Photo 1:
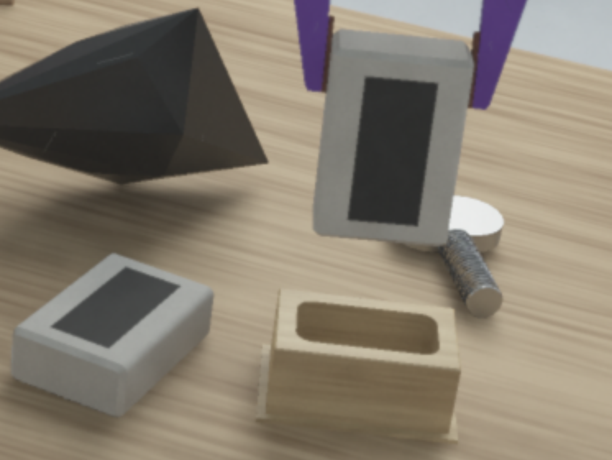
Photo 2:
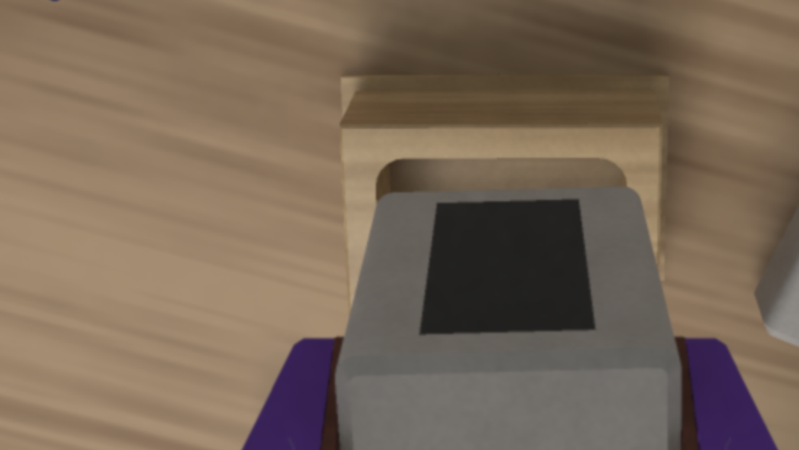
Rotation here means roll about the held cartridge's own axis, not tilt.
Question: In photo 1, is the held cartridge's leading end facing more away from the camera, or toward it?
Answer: Away
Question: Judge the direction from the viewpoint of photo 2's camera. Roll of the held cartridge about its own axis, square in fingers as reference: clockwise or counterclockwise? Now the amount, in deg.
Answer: 1.7° counterclockwise
